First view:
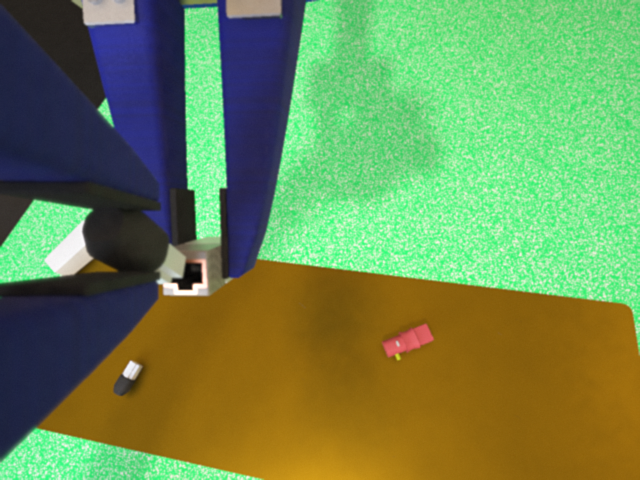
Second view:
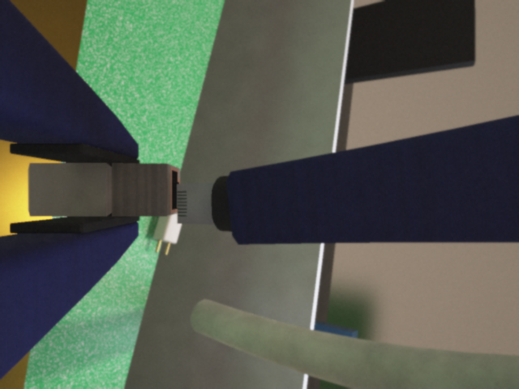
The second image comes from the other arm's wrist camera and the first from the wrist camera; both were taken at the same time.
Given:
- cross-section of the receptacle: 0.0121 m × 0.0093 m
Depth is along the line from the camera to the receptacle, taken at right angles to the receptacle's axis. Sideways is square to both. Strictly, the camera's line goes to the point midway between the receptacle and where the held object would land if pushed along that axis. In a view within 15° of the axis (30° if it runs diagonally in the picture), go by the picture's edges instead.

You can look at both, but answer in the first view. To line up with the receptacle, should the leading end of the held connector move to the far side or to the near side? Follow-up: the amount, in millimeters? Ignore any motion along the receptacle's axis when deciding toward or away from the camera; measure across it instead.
near side, 3 mm

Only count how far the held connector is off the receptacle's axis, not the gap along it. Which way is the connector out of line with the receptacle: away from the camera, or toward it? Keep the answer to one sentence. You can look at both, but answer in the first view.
It is out of line away from the camera.

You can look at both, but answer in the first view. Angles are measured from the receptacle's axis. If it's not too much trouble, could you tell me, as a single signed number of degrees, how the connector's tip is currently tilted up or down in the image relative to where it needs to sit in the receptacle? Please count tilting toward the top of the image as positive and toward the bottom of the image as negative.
-26°

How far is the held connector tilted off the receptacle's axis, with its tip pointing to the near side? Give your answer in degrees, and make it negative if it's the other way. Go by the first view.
-13

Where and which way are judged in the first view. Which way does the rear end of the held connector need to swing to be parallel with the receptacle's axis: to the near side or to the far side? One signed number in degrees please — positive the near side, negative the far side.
-13
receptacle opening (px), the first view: [184, 273]
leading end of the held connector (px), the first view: [166, 267]
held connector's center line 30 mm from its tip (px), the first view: [110, 228]
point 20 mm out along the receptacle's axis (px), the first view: [151, 289]
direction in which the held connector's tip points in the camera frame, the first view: [0.06, 0.37, 0.93]
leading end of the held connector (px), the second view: [183, 203]
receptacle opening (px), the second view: [174, 190]
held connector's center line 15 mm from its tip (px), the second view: [224, 203]
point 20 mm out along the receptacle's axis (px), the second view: [238, 190]
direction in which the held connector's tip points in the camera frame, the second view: [-0.89, 0.02, 0.46]
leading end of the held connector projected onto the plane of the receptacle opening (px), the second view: [172, 203]
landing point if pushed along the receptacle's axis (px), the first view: [171, 265]

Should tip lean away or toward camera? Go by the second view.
toward

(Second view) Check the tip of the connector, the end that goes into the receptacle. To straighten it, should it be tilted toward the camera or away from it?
Toward the camera
